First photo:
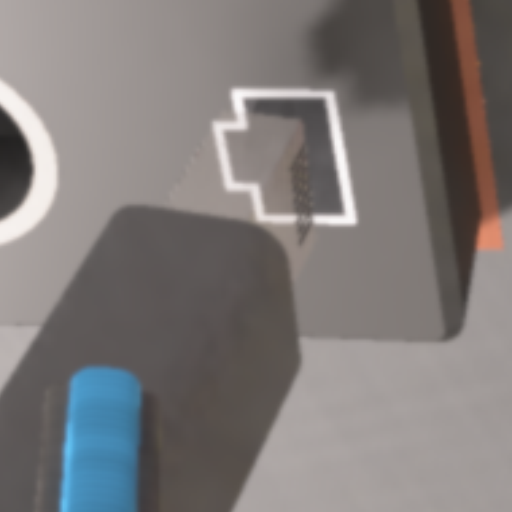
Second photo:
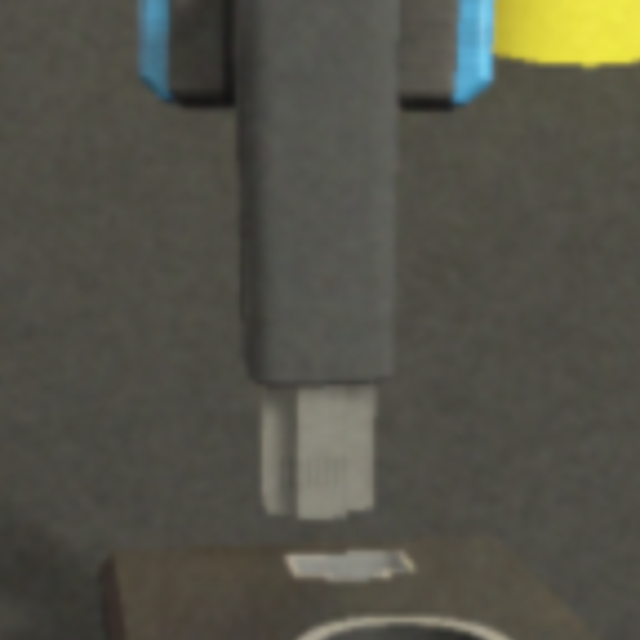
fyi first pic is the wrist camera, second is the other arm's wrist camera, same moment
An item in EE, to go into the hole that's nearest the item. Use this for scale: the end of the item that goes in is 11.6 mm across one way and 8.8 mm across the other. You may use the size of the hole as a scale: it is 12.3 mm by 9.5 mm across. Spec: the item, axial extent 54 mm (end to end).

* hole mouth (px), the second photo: [349, 563]

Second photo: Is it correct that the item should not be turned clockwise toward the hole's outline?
Yes
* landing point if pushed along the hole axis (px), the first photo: [287, 121]

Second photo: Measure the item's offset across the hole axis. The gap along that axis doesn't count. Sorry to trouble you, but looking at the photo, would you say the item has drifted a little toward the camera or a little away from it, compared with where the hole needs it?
toward
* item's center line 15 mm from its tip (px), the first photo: [207, 289]
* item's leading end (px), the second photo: [317, 502]

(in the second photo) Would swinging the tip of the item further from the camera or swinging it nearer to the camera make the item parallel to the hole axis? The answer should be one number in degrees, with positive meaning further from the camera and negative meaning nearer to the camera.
-8

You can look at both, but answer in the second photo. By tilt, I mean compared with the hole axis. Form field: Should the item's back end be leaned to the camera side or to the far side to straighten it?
The back end should be leaned 8° to the far side.
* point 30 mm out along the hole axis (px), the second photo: [351, 283]
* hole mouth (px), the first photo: [294, 157]
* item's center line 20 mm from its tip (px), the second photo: [316, 319]
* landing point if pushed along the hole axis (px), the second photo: [317, 565]
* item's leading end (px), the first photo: [271, 172]
